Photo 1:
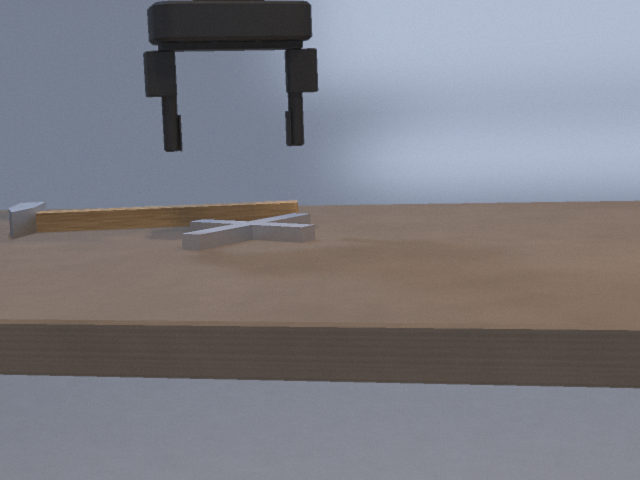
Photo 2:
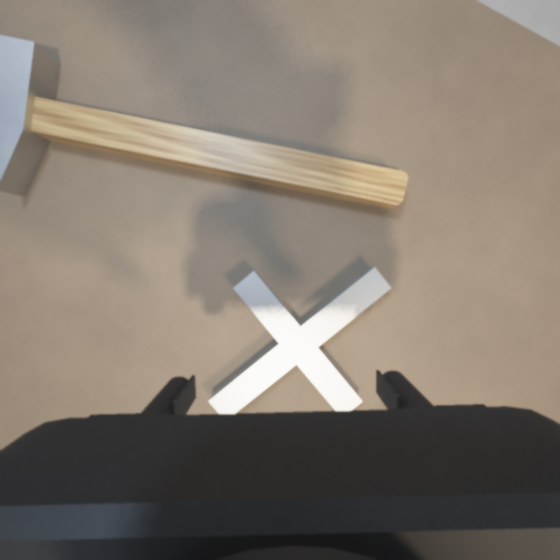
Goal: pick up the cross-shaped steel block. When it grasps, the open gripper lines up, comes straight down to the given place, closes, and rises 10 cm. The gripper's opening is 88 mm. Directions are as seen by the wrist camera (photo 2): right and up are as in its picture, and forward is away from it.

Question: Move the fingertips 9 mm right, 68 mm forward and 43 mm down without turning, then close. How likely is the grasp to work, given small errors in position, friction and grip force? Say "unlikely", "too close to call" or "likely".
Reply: unlikely

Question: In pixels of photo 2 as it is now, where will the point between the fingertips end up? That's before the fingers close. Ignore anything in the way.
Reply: (296, 412)

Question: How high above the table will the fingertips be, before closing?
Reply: 9 mm

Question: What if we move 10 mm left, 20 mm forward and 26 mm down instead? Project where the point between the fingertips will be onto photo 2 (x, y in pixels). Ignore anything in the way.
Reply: (266, 419)
